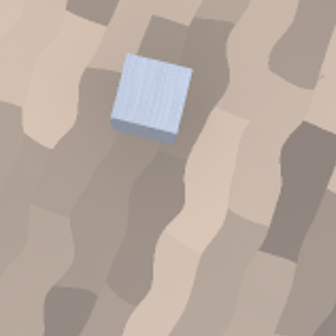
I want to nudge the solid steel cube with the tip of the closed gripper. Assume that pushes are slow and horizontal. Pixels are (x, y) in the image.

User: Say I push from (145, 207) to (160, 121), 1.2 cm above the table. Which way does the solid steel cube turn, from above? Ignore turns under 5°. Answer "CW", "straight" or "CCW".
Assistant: CCW
